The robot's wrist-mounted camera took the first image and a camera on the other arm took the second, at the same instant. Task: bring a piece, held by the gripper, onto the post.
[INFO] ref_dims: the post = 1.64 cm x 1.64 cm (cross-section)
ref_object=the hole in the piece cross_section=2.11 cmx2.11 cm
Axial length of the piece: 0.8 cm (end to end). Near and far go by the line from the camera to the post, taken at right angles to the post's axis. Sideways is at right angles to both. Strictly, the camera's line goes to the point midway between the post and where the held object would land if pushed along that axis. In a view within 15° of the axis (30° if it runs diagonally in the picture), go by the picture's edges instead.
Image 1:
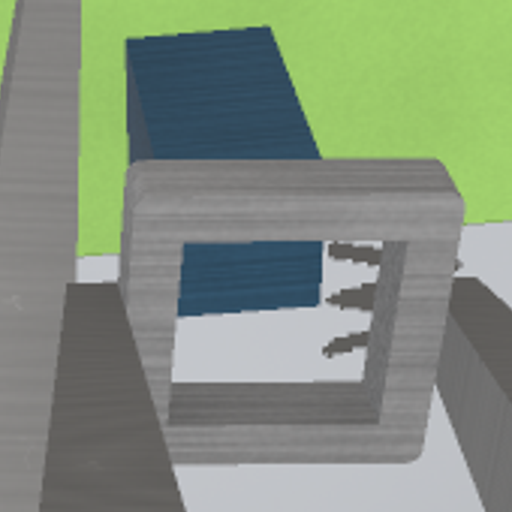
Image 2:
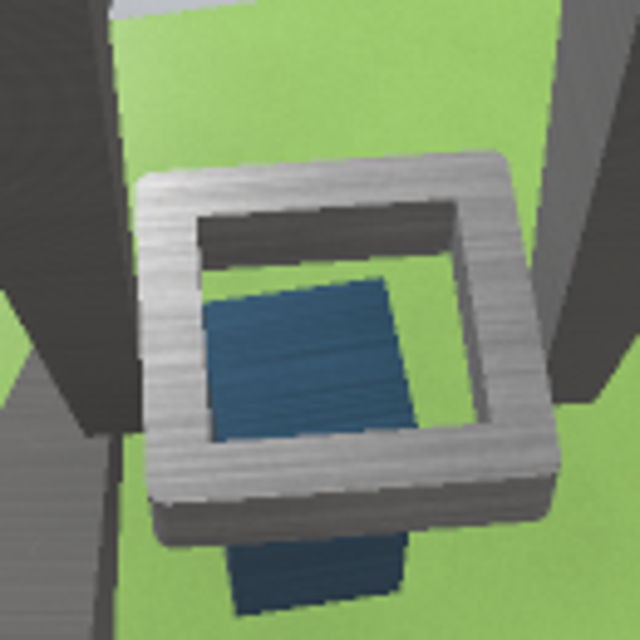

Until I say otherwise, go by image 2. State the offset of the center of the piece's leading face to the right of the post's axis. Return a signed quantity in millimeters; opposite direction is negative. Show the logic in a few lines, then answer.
Leading end at (337, 368), post at (306, 372)
Gap along the axis ≈ 5.0 mm
Pushed straight on, it lands at (336, 397)
Its miss has a component of 30.0 px to the right
Scale that way ≈ 11.94 px/mm
Offset = 30.0 / 11.94 = 2.5 mm
Answer: 2.5
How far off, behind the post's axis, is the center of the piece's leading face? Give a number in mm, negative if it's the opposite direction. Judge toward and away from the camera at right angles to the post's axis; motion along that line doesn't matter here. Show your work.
Image 2: leading end at (337, 368), post at (306, 372)
Image 1: leading end at (270, 294), post at (242, 246)
Let g be the gap along the axis, d the offset away from image 2's camera, and s the offset to the right in image 2
s ≈ 2.5 mm
In image 2 it looks 0.3 mm out along the axis: 0.48 g + 0.87 d - 0.01 s = 0.3
In image 1 it looks 5.4 mm out along the axis: 0.57 g - 0.74 d + 0.36 s = 5.4
Solving: g = 4.9 mm, d = -2.3 mm
Answer: -2.3
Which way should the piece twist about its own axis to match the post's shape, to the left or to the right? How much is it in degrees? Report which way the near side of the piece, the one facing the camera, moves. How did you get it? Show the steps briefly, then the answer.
Across its leading end, its midline runs from (147, 381) to (525, 354)
Matched to the post, that would run from (148, 395) to (522, 341)
So it's rolled about 5° to the left
Answer: Right, 5°
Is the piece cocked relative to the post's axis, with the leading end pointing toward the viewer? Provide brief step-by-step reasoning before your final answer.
If it were straight, the piece would be seen about 29° from end-on
It's seen about 32° from end-on
Its rear end leans 32 - 29 = 3° away from the viewer, so its leading end points toward the viewer
Answer: Yes
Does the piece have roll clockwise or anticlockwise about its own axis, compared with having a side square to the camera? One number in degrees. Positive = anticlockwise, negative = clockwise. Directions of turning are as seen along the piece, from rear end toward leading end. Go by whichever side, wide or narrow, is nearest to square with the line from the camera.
6
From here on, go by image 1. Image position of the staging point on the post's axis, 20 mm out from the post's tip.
(277, 362)
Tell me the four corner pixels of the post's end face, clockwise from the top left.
(160, 184), (326, 170), (320, 306), (162, 318)
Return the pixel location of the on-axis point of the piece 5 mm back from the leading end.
(278, 321)
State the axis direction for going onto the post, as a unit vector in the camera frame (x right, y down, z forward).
[0.00, -0.57, 0.82]
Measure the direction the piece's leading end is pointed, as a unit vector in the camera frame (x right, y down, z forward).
[0.00, -0.53, 0.85]
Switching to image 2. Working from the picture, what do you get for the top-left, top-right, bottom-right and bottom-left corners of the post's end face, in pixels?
(196, 303), (384, 276), (421, 443), (224, 473)
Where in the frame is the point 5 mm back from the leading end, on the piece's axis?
(338, 334)
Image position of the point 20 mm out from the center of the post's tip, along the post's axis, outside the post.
(308, 242)
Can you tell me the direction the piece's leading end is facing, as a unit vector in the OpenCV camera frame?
[0.04, 0.56, 0.82]
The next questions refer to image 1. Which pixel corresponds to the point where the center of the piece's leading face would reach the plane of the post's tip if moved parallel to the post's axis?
(261, 267)
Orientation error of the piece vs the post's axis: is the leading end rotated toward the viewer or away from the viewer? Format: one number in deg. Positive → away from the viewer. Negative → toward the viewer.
3
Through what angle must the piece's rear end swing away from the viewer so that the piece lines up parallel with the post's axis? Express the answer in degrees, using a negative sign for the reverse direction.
3
